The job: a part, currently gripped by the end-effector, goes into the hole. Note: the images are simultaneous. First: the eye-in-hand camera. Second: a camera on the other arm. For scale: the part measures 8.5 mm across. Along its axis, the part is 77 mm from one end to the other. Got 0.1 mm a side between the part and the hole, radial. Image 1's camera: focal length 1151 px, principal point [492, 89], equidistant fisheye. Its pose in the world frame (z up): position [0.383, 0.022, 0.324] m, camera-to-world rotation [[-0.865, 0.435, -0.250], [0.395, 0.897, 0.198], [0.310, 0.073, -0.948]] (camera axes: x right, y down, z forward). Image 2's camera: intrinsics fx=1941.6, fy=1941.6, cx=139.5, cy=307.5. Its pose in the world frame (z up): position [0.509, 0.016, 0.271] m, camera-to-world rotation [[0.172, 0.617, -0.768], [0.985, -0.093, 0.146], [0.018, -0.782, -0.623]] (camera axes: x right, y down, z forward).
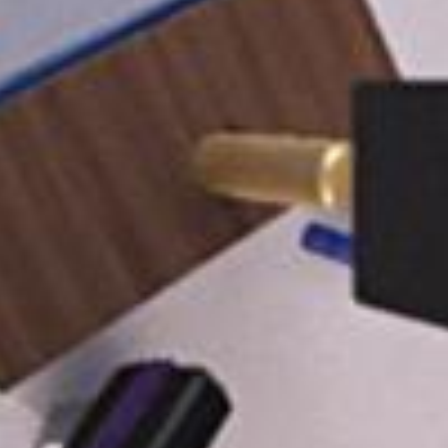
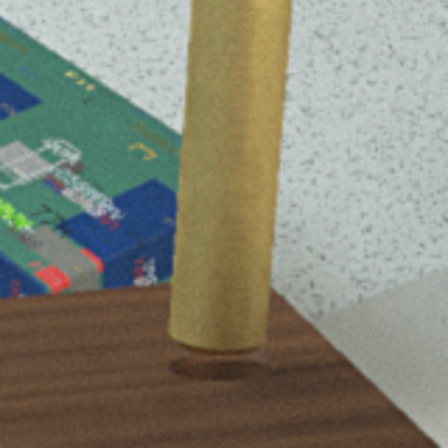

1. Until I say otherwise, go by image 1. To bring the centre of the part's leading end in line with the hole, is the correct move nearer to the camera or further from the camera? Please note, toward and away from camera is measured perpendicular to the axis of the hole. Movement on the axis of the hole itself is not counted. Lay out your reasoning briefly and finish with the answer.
Image 1: leading end at [216, 162], hole at [232, 159]
Image 2: leading end at [216, 344], hole at [224, 365]
Let g be the gap along the axis, d the offset away from image 1's camera, and s the offset downward in image 1
s ≈ 0.1 mm
In image 1 it looks -2.3 mm out along the axis: 0.47 g + 0.89 d = -2.3
In image 2 it looks 1.8 mm out along the axis: 0.96 g + 0.27 d - 0.04 s = 1.8
Solving: g = 3.1 mm, d = -4.2 mm
Answer: further
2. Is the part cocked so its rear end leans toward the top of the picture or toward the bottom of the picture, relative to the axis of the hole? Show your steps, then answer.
Leading end at [216, 162]
30 mm back along its center line: [331, 175]
If it were straight, that would be at [329, 145]
The difference has a component of 29.8 px toward the bottom of the picture
At about 8.4 px/mm, that's 29.8 / 8.4 = 3.5 mm
Its rear end leans asin(3.5 / 30) = 7° that way, so its leading end points toward the top of the picture
Answer: down
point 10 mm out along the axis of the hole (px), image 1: [266, 154]
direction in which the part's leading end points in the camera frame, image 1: [-0.65, 0.00, 0.76]
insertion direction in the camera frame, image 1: [-0.65, 0.12, 0.75]
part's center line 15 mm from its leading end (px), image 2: [229, 176]
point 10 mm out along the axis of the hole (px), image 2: [219, 256]
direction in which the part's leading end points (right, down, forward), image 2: [-0.06, 0.96, 0.27]
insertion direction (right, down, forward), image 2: [0.06, 0.97, 0.24]
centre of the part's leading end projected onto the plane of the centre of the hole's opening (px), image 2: [218, 378]
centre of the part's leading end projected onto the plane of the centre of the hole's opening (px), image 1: [207, 163]
